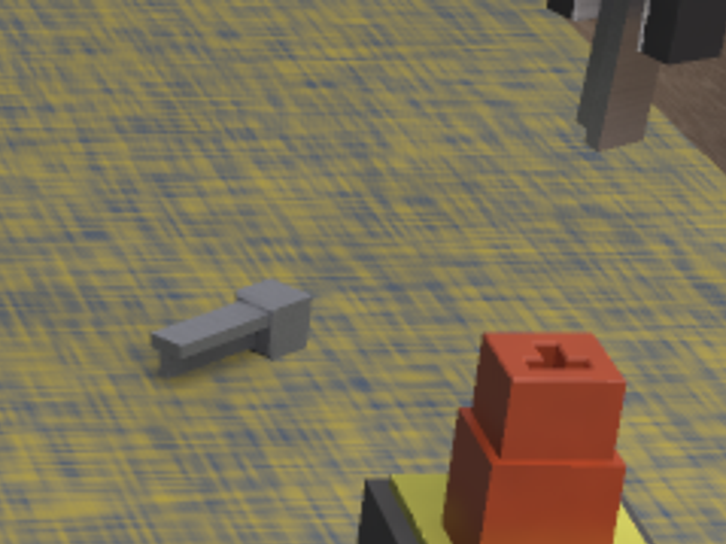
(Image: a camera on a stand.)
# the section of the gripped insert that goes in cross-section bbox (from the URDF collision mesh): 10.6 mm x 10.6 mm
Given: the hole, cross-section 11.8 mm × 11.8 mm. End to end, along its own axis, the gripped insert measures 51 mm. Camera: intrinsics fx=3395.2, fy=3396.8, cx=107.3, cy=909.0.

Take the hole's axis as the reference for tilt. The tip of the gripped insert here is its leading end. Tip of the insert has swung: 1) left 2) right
1

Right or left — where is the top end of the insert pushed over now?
It is pushed over to the right.

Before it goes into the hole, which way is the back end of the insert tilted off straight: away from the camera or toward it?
The back end is tilted 8° toward the camera.

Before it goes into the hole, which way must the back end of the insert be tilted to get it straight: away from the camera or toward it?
The back end must be tilted 8° away from the camera.

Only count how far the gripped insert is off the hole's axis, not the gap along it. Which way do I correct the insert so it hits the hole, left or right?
left

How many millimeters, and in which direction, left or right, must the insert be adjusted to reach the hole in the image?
2.0 mm, left

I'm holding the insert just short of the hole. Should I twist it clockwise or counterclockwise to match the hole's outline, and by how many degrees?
Clockwise, 25 degrees.

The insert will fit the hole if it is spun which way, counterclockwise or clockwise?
clockwise

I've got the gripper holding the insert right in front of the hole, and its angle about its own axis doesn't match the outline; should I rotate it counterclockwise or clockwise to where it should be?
Rotate it 25° clockwise.
